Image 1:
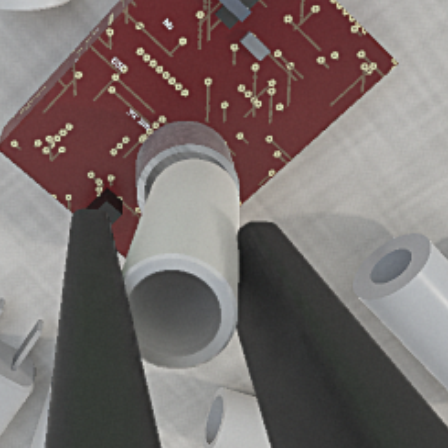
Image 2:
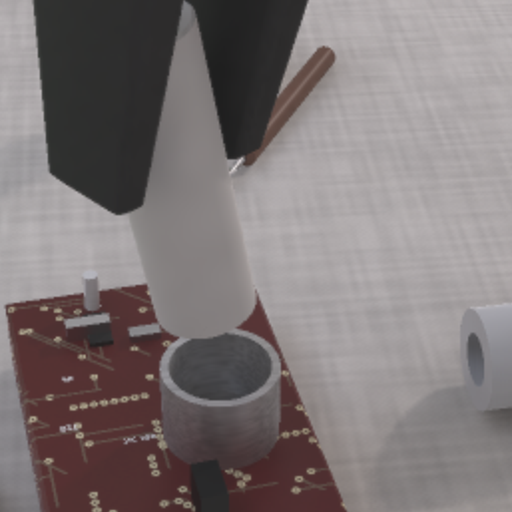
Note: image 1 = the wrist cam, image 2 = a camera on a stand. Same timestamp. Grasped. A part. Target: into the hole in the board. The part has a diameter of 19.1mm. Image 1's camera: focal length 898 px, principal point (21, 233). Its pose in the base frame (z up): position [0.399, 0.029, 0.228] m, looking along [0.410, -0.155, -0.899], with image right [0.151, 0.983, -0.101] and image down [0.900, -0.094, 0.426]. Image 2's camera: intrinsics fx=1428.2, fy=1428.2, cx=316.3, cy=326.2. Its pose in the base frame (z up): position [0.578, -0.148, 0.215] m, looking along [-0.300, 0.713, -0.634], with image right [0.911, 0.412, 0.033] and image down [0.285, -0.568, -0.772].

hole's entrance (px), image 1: (187, 192)
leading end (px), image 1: (193, 202)
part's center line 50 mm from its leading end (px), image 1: (177, 289)
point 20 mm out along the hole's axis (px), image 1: (193, 229)
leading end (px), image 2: (206, 304)
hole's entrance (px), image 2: (220, 365)
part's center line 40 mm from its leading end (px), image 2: (162, 126)
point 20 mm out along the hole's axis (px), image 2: (219, 283)
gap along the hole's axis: 13.5 mm
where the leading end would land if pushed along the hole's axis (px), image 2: (207, 359)
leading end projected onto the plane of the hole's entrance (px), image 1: (189, 179)
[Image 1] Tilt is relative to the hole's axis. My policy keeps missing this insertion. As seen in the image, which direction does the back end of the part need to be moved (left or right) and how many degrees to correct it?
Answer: Right, 6 degrees
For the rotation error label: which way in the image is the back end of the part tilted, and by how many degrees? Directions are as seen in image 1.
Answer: Left, 6°
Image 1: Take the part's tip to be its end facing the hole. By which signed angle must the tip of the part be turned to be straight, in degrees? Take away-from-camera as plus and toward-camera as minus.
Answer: -8°
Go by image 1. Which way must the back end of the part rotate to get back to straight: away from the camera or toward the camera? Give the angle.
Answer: Away from the camera, 8°
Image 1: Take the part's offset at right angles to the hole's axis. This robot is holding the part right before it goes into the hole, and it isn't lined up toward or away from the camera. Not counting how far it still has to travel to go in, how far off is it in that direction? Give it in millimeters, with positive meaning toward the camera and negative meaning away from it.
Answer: +3.1 mm
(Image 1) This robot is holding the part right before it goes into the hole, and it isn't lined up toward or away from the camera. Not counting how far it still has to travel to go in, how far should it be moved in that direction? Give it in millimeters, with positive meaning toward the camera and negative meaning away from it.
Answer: -3.1 mm
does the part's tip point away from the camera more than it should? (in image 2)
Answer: yes
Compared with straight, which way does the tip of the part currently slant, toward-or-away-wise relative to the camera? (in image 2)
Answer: Away from the camera
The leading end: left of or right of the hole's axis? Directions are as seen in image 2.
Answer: left
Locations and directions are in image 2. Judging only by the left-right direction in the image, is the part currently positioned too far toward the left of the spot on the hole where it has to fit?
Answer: Yes
